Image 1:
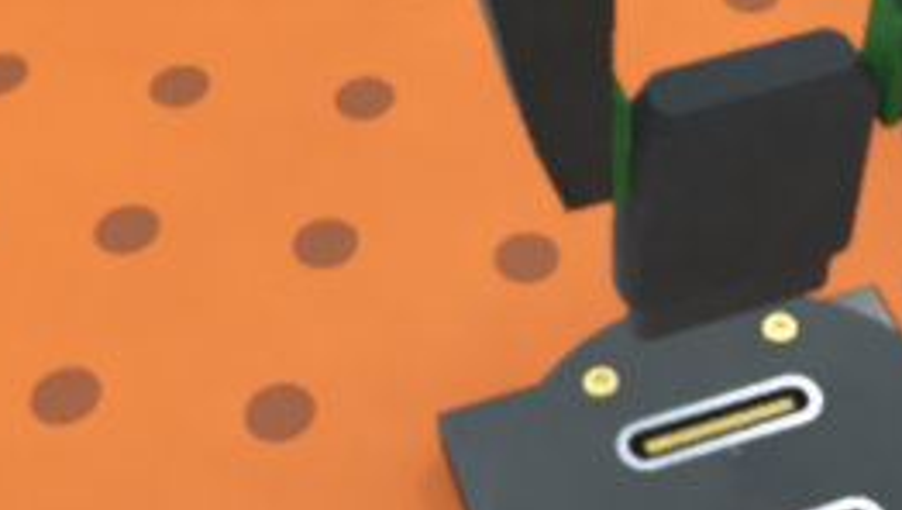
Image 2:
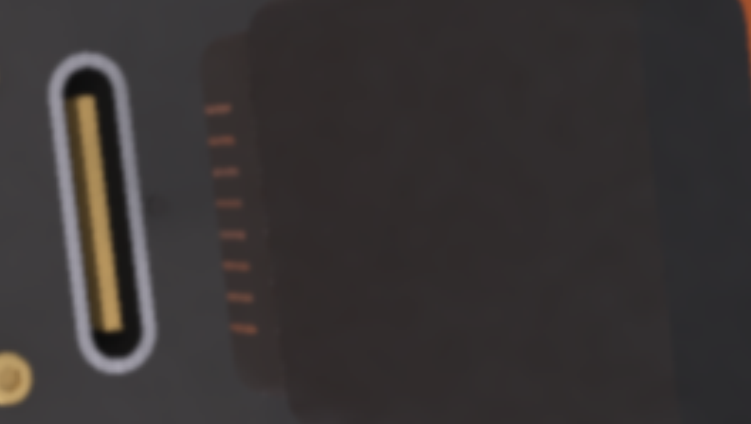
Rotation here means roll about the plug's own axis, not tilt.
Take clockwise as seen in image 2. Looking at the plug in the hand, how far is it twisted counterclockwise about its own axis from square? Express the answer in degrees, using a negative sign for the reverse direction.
0

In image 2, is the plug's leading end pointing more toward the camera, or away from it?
Away

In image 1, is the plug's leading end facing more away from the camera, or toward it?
Away
